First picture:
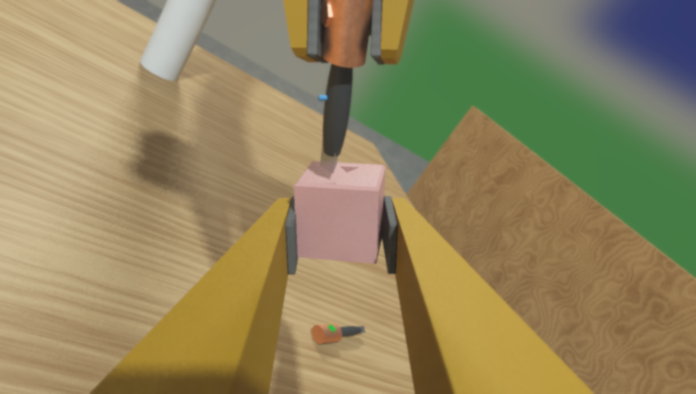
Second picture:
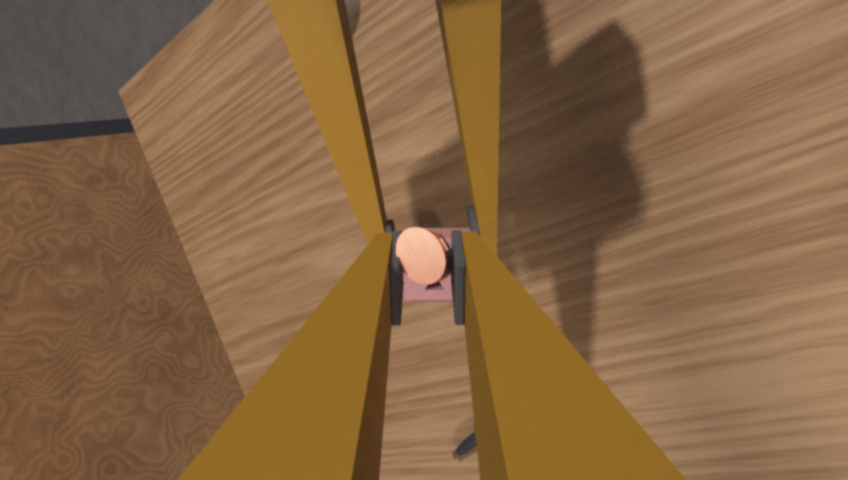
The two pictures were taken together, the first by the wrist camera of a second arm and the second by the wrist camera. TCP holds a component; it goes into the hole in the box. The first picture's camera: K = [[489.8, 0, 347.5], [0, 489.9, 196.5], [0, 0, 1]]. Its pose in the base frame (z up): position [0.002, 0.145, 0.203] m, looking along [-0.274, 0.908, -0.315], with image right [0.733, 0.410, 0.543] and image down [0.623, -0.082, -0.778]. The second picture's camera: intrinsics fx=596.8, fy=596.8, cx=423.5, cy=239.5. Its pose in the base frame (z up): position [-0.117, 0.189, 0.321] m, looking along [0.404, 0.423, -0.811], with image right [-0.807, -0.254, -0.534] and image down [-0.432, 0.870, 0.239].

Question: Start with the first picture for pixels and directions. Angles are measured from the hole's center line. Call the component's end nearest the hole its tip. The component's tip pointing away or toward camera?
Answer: away
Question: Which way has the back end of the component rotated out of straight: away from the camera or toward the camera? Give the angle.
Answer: Toward the camera, 12.6°
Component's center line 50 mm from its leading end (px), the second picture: (421,255)
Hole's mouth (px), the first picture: (348,168)
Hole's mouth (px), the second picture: (434,284)
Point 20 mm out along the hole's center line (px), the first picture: (349,105)
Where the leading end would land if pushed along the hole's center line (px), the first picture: (330,179)
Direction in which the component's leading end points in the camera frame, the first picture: [-0.12, 0.81, 0.57]
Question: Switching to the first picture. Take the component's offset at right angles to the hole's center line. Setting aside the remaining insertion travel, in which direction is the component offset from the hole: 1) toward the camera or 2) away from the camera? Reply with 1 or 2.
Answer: 1
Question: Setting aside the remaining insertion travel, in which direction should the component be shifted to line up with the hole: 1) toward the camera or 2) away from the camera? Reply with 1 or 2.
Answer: 2
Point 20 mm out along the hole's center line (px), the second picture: (435,300)
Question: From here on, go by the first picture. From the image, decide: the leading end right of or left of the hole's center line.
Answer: Left
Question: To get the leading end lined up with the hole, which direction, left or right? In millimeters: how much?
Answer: Right, 5.7 mm
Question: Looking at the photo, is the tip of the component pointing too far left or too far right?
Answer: It's pointing too far left.
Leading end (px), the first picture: (330,168)
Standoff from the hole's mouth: 3.5 mm
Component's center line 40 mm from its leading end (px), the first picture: (346,30)
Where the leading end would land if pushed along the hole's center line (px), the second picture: (446,253)
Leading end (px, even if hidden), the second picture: (446,255)
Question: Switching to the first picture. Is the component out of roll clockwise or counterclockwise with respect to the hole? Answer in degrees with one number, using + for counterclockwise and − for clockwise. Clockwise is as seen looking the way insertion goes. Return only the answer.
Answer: 29.6
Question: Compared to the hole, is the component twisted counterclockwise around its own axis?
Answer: Yes
